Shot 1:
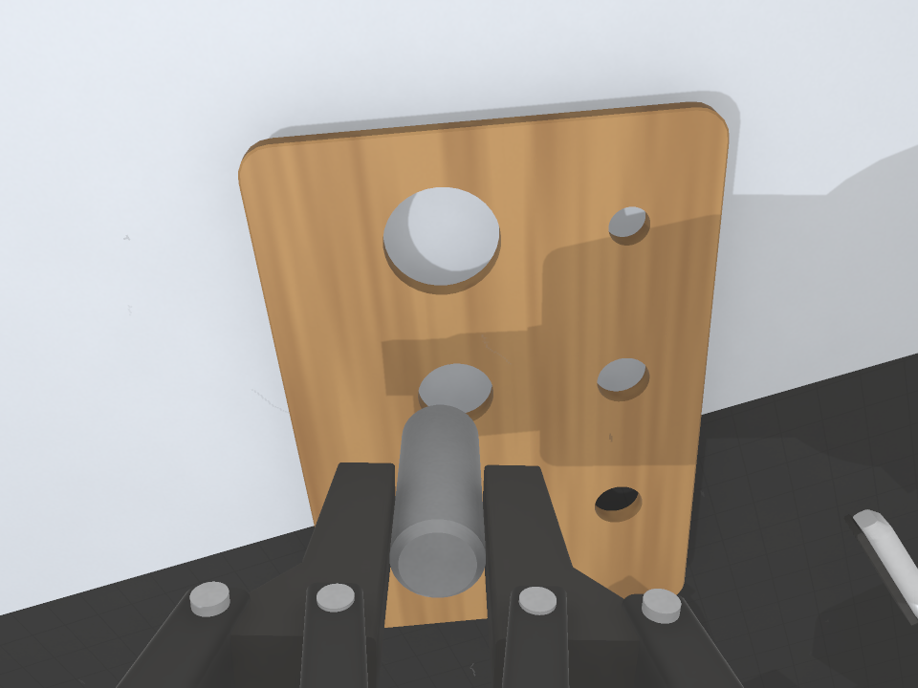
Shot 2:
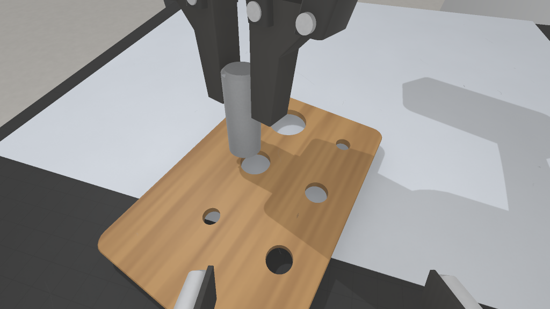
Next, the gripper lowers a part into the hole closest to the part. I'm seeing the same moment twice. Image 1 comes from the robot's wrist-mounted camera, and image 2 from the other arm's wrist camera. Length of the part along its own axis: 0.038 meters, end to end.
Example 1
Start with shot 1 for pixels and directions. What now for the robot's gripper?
Tilt the part's tail end 2 degrees right and 9 degrees away from the camera, pivoting on its tip. Move the part 3.5 mm right and 2.0 mm towards the camera. Then guide it straight in.
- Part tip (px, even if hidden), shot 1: (440, 435)
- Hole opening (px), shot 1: (455, 395)
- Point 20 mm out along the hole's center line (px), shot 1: (461, 461)
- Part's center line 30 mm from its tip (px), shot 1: (438, 531)
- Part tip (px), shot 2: (245, 149)
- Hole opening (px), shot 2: (255, 161)
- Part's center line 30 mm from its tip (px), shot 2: (242, 89)
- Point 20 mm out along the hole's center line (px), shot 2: (252, 134)
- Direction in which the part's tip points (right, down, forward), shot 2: [-0.05, 0.73, 0.69]
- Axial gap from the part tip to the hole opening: 9.6 mm
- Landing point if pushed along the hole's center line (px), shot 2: (247, 161)
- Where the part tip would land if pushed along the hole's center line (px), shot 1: (438, 404)
